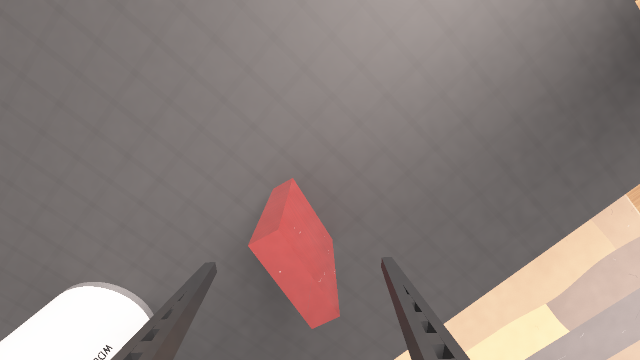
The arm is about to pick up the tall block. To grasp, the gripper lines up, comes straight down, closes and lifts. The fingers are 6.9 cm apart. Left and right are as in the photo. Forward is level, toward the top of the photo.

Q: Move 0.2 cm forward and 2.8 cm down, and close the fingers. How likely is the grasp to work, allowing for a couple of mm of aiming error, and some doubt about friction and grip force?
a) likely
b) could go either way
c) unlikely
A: a
